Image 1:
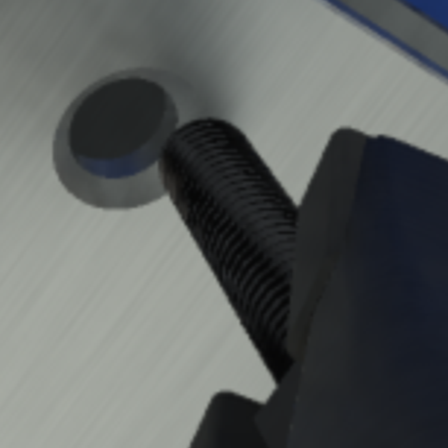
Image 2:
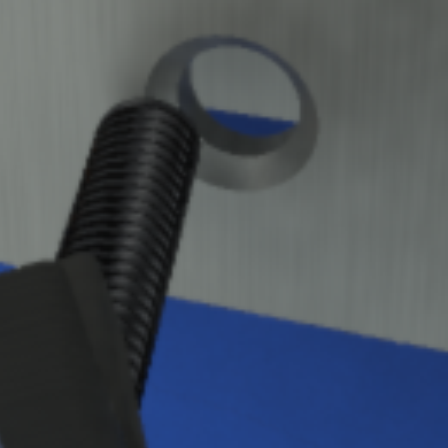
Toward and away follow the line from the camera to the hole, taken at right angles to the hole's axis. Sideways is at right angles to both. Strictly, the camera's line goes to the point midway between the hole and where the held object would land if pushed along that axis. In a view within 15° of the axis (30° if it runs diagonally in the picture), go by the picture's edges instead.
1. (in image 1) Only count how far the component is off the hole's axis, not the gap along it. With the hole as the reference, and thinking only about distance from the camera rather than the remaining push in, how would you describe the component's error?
Further from the camera than the target
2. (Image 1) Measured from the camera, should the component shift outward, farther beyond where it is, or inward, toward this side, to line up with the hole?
Inward
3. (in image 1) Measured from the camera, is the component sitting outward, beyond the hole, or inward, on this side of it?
Outward
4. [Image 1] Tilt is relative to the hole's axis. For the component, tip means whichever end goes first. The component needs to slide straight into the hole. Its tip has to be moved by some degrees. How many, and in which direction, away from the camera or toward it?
11 degrees, toward the camera.
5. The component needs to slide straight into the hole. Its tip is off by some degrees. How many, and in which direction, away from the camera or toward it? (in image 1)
11 degrees, away from the camera.
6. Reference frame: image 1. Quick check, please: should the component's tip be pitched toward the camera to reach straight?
Yes
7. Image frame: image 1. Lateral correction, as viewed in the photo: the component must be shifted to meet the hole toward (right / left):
Left
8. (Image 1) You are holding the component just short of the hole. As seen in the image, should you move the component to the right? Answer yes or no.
No
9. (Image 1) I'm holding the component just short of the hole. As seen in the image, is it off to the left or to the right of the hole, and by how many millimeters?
To the right, 4 mm
